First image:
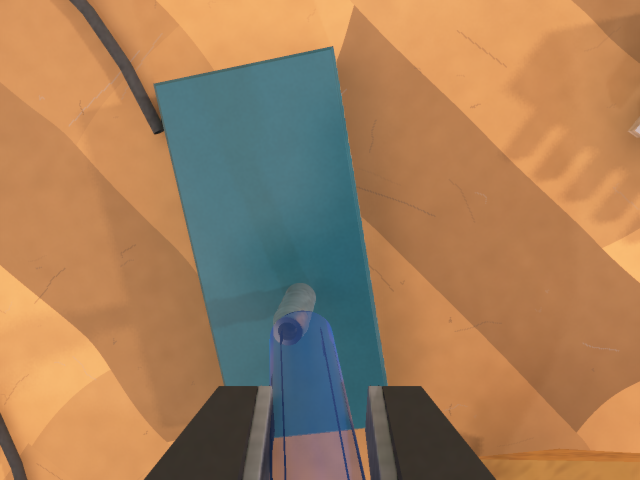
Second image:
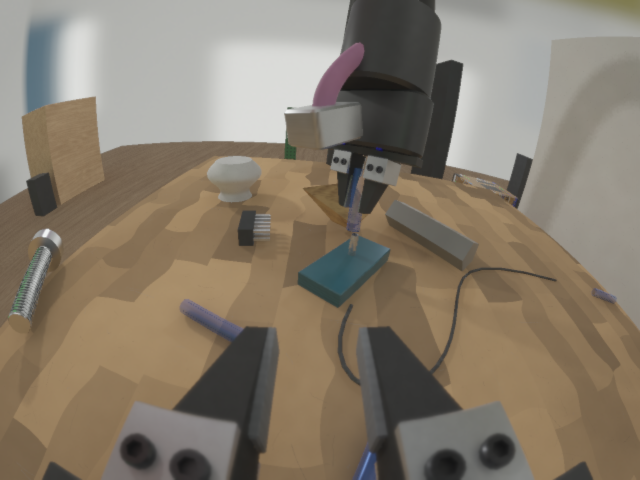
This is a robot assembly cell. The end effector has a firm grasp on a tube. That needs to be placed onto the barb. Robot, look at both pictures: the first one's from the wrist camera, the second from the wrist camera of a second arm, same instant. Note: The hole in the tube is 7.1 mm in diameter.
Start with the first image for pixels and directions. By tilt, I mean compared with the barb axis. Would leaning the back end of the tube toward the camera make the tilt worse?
No
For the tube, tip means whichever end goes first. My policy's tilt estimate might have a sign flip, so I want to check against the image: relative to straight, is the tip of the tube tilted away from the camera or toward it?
The tip is tilted toward the camera.
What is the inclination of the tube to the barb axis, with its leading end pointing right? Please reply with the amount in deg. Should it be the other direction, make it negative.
-14
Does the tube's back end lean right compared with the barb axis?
Yes
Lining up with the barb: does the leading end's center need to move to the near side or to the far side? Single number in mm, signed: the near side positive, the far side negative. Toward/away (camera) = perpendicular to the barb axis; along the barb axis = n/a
-1
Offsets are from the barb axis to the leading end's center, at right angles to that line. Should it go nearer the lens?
No
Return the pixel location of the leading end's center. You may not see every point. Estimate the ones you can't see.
(301, 336)
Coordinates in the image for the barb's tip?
(287, 331)
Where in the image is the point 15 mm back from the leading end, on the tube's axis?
(308, 403)
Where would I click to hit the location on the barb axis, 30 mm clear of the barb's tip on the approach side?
(242, 447)
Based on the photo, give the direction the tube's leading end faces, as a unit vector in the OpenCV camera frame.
[-0.11, -0.39, 0.91]
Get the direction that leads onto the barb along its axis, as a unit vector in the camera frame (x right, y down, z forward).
[0.08, -0.19, 0.98]
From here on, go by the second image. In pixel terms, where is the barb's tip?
(355, 234)
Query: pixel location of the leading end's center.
(352, 230)
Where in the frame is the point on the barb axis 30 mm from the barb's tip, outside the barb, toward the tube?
(361, 198)
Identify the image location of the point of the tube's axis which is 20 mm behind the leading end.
(356, 205)
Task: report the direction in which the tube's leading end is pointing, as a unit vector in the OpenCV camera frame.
[-0.11, 0.96, 0.24]
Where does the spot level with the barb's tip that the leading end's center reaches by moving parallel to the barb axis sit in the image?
(352, 233)
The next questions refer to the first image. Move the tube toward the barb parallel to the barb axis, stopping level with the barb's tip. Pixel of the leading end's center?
(303, 330)
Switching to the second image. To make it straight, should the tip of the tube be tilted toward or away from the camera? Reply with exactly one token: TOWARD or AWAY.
AWAY
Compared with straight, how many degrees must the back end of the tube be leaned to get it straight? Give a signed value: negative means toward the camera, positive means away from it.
-16°
